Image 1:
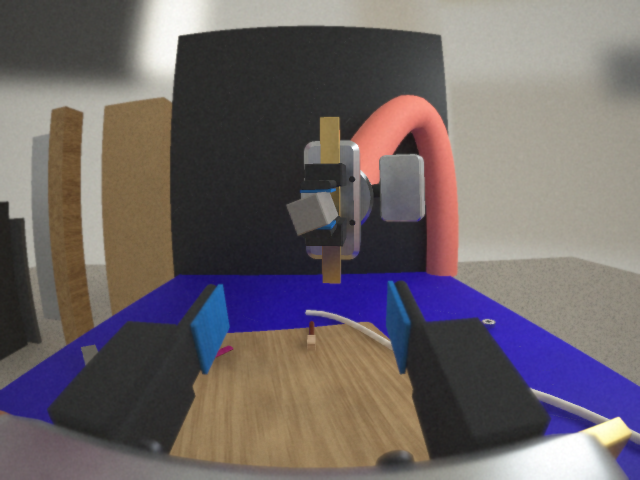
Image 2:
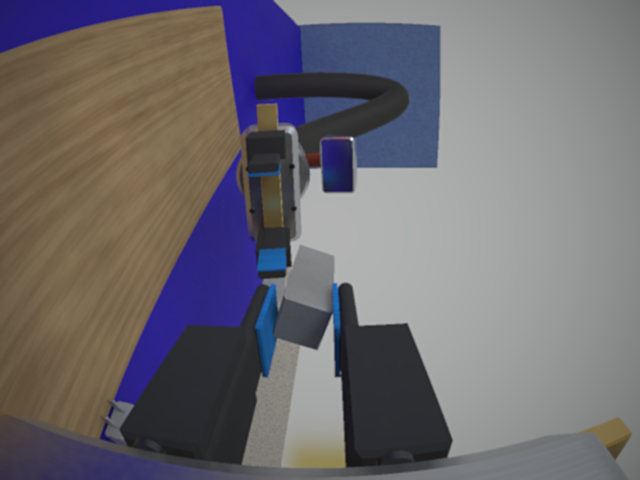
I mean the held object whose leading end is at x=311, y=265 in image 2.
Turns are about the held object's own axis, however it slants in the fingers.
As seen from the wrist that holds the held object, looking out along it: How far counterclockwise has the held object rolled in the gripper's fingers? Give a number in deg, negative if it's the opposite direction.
-20.5
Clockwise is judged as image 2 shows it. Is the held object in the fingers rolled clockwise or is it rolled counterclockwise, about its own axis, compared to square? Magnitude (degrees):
Clockwise, 20.5 degrees
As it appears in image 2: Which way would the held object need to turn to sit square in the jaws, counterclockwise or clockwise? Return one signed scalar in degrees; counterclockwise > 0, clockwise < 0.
20.5
